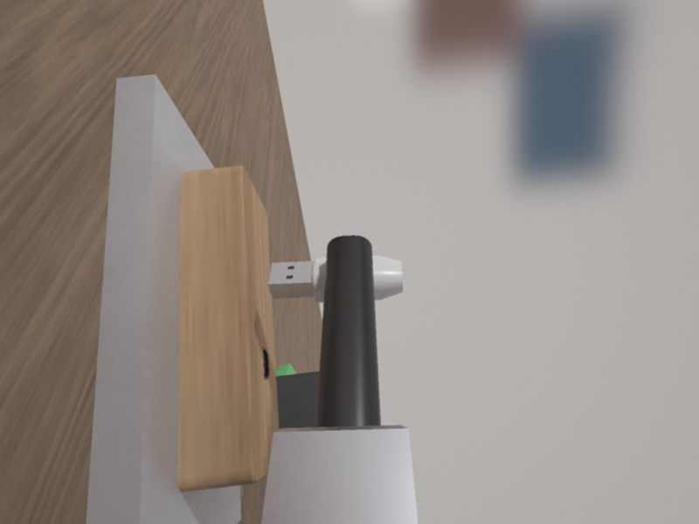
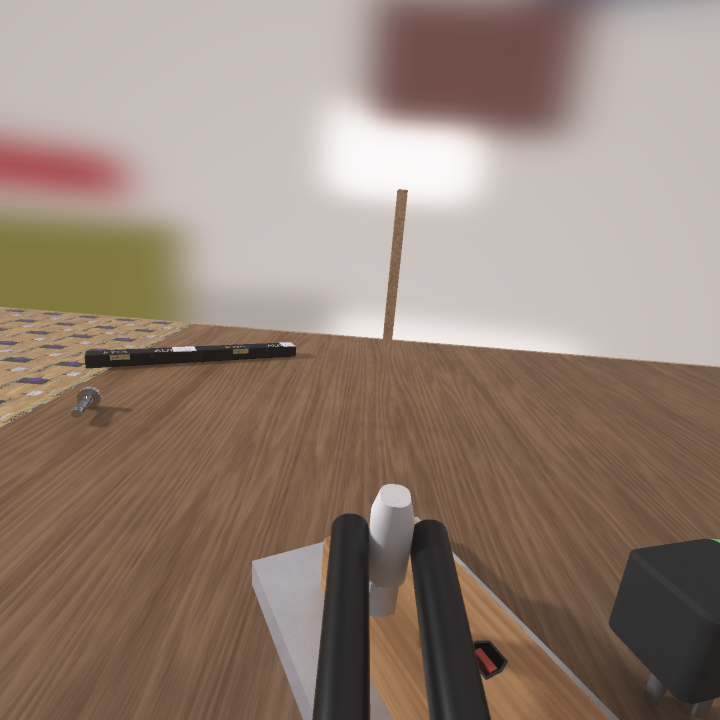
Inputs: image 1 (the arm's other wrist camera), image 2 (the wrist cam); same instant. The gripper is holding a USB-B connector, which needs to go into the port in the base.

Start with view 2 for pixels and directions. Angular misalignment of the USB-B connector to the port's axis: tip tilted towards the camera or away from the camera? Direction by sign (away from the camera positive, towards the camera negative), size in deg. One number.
5
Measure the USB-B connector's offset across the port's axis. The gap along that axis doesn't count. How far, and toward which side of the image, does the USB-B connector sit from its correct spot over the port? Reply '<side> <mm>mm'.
left 29mm
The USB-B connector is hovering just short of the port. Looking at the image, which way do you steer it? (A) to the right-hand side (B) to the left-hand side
A
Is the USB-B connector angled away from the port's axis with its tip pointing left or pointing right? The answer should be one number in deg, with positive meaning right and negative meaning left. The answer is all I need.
-2
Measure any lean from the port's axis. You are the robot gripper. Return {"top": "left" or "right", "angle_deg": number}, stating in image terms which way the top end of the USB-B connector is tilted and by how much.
{"top": "right", "angle_deg": 2}
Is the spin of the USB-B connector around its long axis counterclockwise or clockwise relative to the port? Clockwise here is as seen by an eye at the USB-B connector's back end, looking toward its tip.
Clockwise
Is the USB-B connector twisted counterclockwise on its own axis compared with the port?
No
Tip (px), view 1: (272, 282)
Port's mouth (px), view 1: (266, 363)
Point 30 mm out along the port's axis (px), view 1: (362, 352)
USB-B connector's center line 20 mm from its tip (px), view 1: (343, 279)
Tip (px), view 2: (380, 604)
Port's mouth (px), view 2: (485, 657)
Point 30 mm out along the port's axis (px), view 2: (506, 560)
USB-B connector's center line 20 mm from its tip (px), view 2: (388, 546)
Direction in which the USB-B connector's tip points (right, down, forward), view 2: [-0.08, 0.92, 0.38]
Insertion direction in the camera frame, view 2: [-0.08, 0.95, 0.30]
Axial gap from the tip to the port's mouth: 0.7 cm
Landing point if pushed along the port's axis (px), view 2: (377, 624)
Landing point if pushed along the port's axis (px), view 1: (247, 285)
